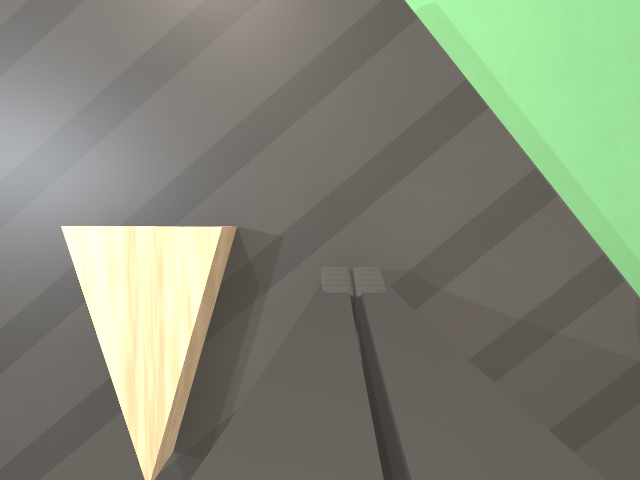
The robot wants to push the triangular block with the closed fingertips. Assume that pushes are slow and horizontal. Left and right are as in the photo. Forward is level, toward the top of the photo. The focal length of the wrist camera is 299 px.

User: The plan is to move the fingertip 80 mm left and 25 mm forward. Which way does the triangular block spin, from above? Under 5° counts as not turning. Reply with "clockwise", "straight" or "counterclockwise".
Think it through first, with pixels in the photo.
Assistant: The push goes from [350, 285] to [129, 215].
In the photo, it goes mostly left.
The center of mass is at [157, 309].
The push's line passes above the center of mass.
Pushing left, above the center of mass, turns it counterclockwise.
Answer: counterclockwise

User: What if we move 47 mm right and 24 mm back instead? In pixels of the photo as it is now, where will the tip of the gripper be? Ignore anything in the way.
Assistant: [478, 352]

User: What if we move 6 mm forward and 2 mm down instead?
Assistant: [350, 266]
